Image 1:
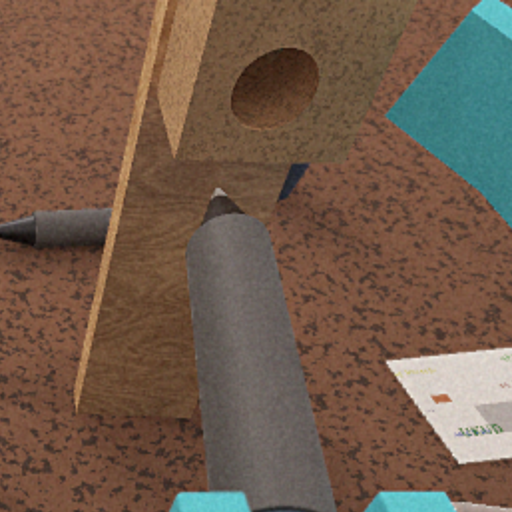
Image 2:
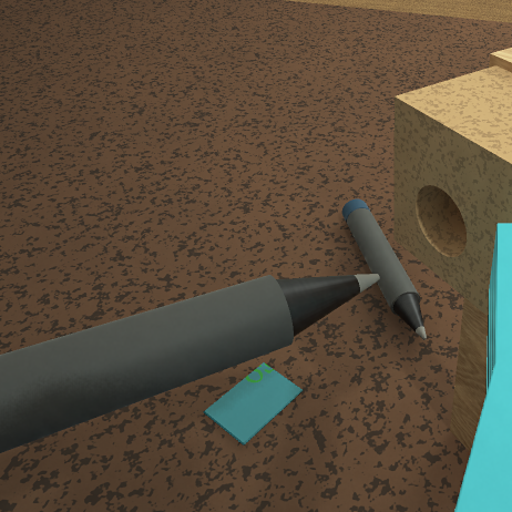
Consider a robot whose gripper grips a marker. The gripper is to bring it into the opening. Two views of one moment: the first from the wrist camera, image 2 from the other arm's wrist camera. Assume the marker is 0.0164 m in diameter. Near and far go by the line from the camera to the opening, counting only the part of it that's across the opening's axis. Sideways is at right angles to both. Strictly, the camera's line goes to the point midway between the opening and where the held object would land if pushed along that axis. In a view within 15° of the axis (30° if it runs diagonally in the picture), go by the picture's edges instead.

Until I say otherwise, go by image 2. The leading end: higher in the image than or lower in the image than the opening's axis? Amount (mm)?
5.1 mm lower
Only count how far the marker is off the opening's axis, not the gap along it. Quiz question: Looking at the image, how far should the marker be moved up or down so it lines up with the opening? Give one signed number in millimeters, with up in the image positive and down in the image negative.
+5.1 mm
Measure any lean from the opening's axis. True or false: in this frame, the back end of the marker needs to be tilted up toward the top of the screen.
False
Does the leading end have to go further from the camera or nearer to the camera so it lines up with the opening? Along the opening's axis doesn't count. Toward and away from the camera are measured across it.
nearer
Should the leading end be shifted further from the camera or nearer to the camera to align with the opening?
nearer
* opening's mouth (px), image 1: [274, 90]
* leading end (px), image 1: [217, 191]
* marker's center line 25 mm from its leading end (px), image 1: [227, 249]
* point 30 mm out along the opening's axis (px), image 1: [307, 165]
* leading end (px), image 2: [378, 276]
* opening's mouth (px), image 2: [440, 221]
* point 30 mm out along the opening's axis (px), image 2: [328, 276]
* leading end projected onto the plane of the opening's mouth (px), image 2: [413, 258]
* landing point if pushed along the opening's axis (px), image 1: [209, 164]
